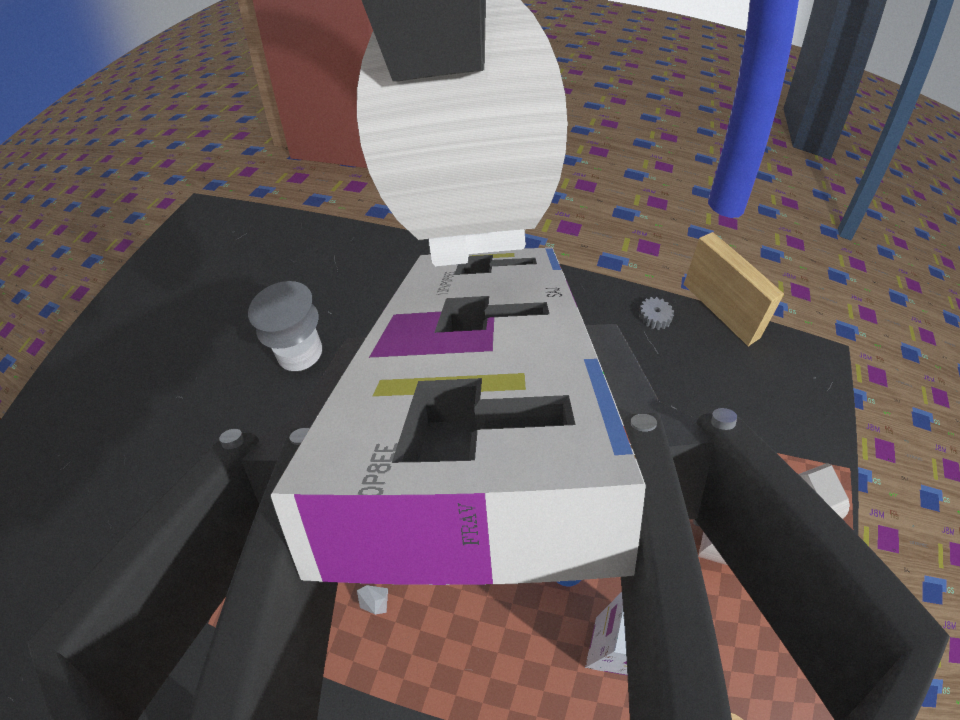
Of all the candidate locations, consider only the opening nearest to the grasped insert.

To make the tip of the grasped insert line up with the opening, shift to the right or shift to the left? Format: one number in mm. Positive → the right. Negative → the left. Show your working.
Tip at (480, 249), opening at (494, 310)
Gap along the axis ≈ 12.4 mm
Pushed straight in, it lands at (484, 296)
Its miss has a component of 9.0 px to the left
Scale that way ≈ 4.07 px/mm
Offset = 9.0 / 4.07 = 2.2 mm
Answer: 2.2
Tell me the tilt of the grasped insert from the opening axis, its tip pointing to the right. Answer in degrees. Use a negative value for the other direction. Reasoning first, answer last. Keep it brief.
Tip at (480, 249)
30 mm back along its center line: (467, 130)
If it were straight, that would be at (471, 129)
The difference has a component of 4.0 px to the left
At about 4.23 px/mm, that's 4.0 / 4.23 = 0.9 mm
Its rear end leans asin(0.9 / 30) = 2° that way, so its tip points to the right
Answer: 2
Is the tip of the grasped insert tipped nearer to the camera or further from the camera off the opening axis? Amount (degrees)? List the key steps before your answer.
If it were straight, the grasped insert would be seen about 78° from end-on
It's seen about 74° from end-on
Its rear end leans 78 - 74 = 4° nearer to the camera, so its tip points further from the camera
Answer: further, 4°
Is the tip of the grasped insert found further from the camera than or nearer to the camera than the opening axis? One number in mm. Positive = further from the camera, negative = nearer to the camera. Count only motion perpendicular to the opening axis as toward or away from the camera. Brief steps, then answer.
Tip at (480, 249), opening at (494, 310)
Gap along the axis ≈ 12.4 mm
Pushed straight in, it lands at (484, 296)
Its miss has a component of 14.6 px further from the camera
Scale that way ≈ 1.21 px/mm
Offset = 14.6 / 1.21 = 12.1 mm
Answer: 12.1
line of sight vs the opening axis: 72°
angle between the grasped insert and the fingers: 0°
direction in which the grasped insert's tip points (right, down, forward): [0.10, 0.88, 0.46]
